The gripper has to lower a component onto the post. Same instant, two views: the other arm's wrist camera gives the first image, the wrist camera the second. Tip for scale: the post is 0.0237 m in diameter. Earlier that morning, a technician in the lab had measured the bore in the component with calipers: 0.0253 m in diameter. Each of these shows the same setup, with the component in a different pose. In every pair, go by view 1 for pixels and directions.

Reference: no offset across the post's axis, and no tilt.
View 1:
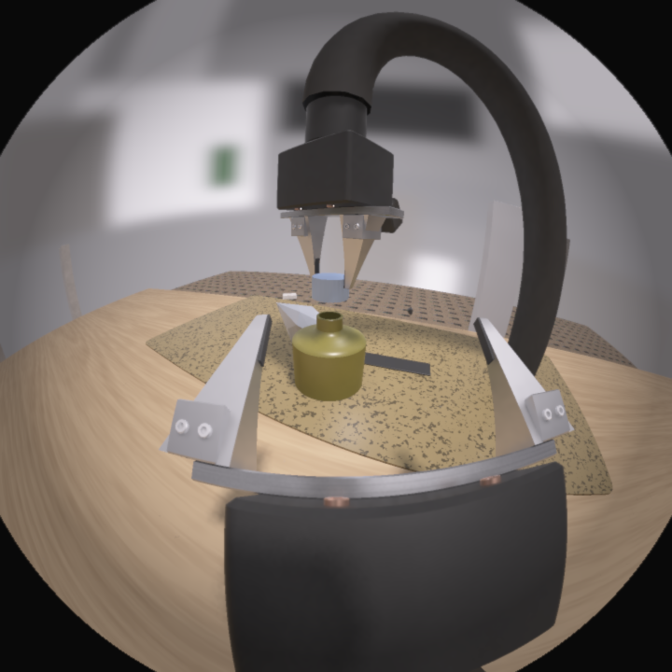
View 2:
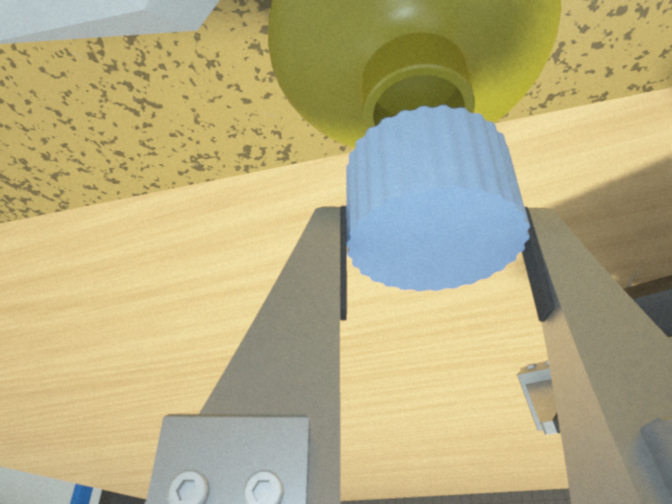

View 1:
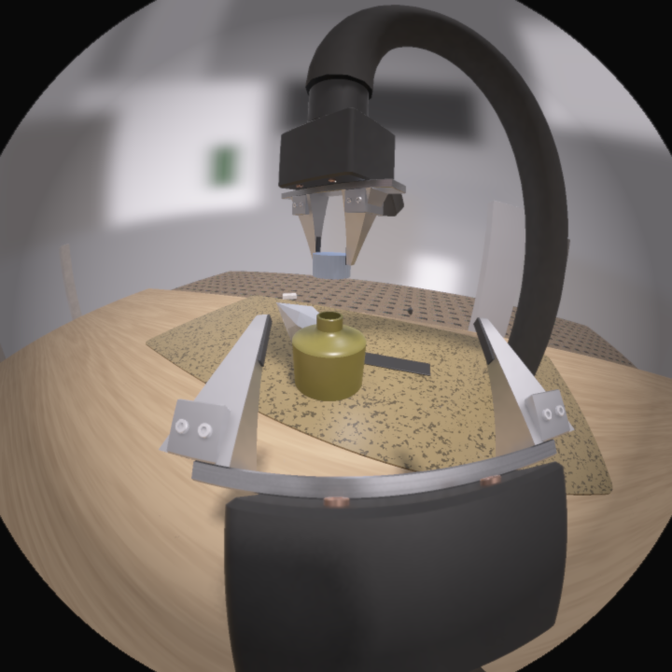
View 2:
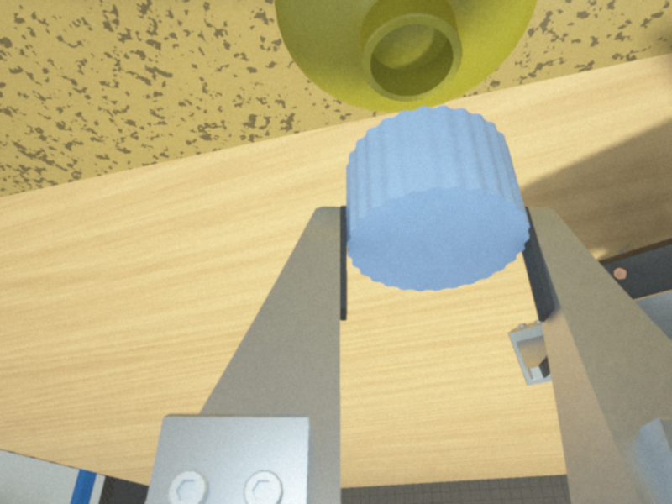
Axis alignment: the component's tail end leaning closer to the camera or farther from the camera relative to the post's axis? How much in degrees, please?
Farther, 0.1 deg

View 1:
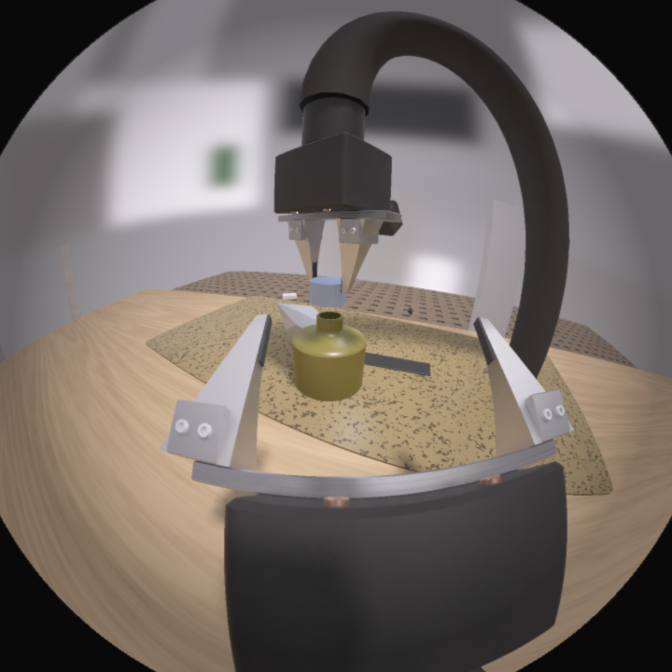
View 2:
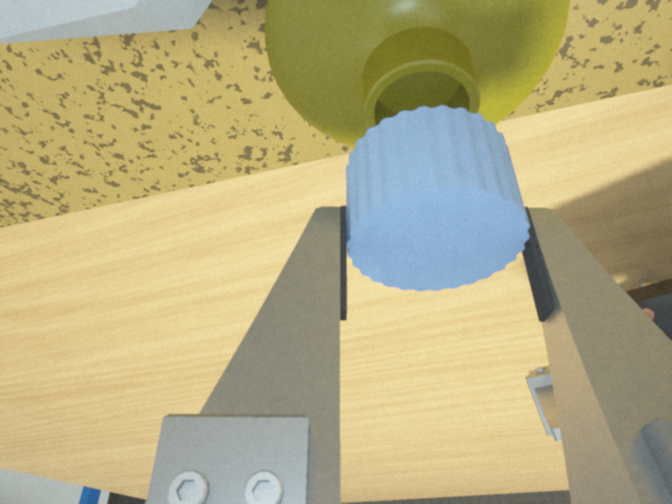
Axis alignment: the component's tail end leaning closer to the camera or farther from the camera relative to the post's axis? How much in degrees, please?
Closer, 0.1 deg

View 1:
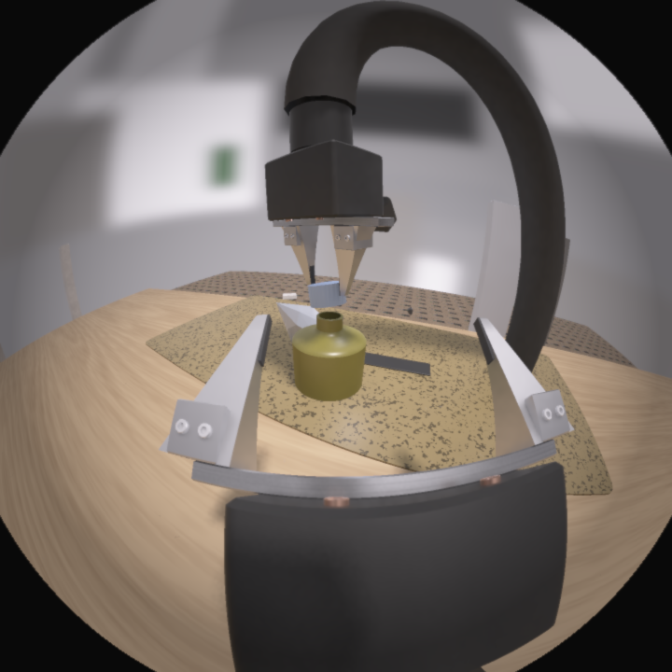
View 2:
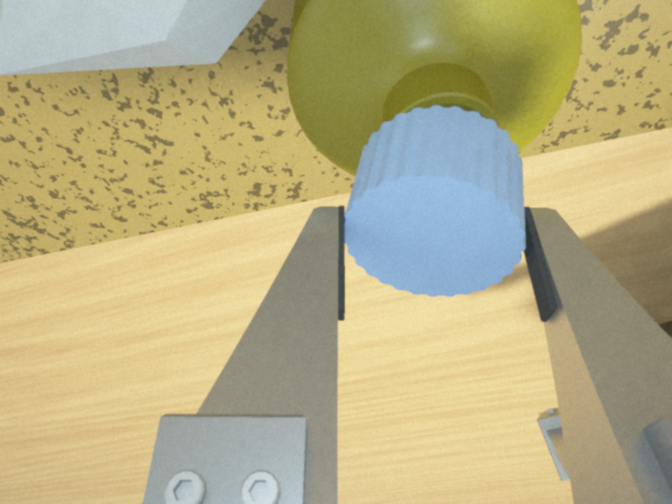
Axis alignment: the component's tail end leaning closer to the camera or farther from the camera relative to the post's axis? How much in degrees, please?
Farther, 8.0 deg
